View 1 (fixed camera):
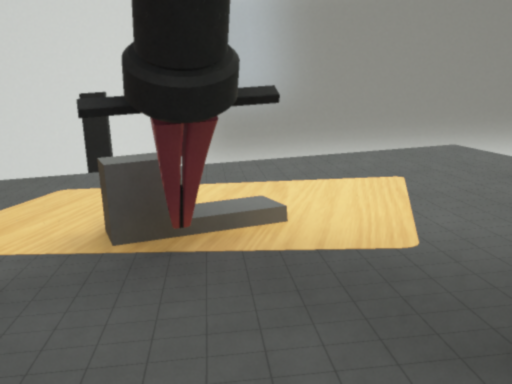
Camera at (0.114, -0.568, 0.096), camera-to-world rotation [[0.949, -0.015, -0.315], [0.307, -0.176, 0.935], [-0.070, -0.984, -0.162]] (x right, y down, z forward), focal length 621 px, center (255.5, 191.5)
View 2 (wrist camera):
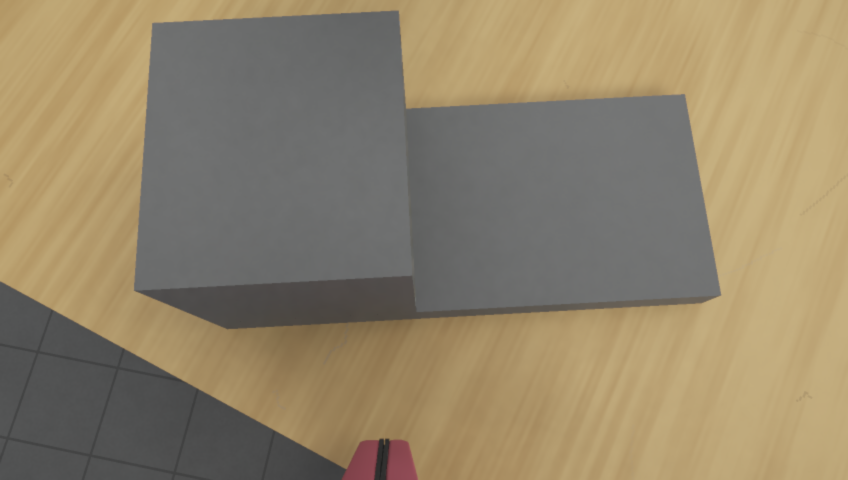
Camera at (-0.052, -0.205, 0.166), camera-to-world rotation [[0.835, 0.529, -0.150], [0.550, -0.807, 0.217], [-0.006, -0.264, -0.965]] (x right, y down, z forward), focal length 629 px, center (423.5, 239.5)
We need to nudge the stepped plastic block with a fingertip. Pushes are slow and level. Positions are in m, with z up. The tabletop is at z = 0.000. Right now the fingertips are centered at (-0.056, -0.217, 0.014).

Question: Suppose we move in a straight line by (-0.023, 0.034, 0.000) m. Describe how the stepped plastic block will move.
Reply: It slides along with almost no turn.
